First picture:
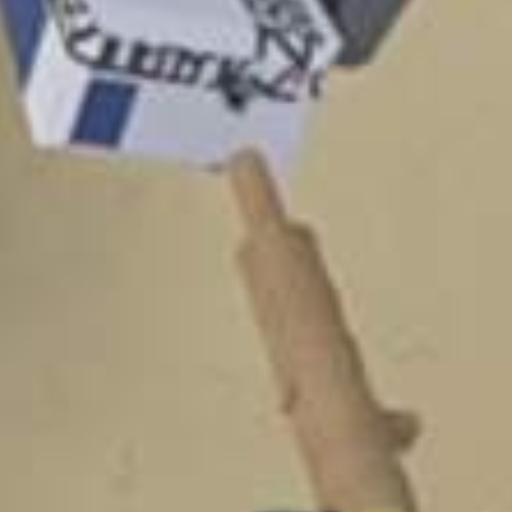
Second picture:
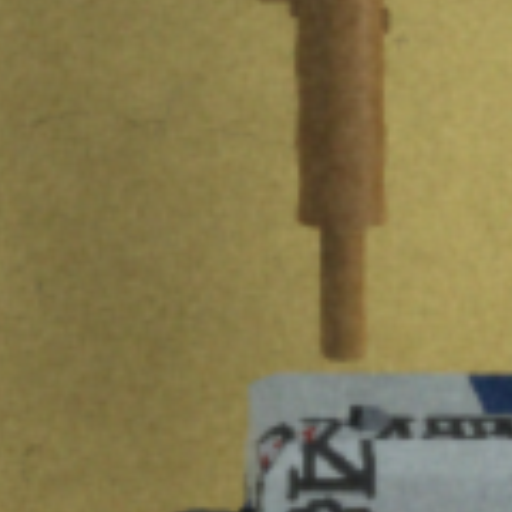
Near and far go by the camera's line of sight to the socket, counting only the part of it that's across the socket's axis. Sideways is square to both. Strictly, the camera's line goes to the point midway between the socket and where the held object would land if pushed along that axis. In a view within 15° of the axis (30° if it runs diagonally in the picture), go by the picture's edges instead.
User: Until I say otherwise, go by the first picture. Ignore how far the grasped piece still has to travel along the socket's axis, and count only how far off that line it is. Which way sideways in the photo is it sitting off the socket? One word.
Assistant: left
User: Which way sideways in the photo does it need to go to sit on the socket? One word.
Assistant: right
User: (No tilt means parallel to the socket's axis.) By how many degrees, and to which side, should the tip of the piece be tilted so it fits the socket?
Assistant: 3.3° to the left
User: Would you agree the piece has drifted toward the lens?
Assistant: No
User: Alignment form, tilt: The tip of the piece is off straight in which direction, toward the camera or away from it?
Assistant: The tip is off straight by 7.4° toward the camera.
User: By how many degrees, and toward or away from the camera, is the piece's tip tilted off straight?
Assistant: 7.4 degrees, toward the camera.
